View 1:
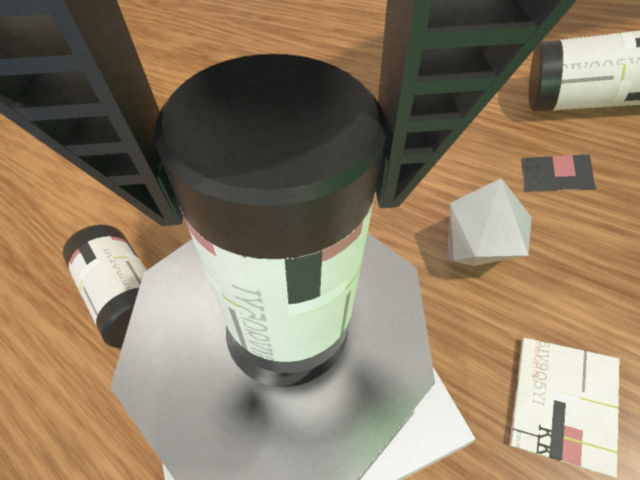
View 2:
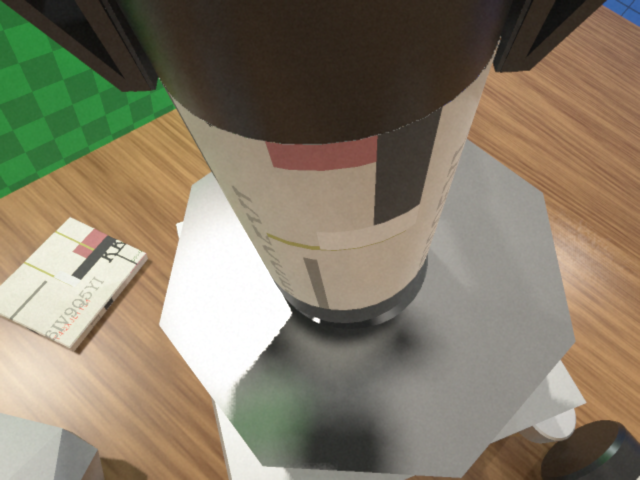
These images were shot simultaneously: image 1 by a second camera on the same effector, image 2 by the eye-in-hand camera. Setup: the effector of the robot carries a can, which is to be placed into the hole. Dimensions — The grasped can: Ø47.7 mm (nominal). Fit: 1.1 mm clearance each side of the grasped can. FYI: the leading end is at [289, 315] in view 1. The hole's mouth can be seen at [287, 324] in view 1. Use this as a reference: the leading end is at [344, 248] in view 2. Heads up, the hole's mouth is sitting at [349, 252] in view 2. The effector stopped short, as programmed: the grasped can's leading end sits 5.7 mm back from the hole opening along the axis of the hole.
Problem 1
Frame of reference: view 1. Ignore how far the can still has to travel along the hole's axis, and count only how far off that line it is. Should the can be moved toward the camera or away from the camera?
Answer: toward the camera
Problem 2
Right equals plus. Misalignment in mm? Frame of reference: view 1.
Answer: 2 mm
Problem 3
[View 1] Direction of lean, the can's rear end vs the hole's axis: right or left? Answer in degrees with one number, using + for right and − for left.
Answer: +3
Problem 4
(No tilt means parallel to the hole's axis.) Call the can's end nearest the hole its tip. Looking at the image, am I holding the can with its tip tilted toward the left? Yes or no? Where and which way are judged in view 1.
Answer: Yes
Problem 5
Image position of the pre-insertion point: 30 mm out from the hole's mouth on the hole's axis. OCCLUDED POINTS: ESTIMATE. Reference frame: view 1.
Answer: [279, 288]
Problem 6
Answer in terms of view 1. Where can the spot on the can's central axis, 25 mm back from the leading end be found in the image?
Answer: [287, 283]
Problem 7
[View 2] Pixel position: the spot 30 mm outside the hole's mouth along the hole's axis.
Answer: [351, 201]
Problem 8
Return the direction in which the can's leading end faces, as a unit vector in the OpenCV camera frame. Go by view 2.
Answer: [0.08, 0.44, 0.90]
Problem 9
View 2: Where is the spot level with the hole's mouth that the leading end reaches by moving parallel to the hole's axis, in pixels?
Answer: [344, 256]
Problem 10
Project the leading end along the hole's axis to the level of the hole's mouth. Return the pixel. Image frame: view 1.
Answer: [291, 321]
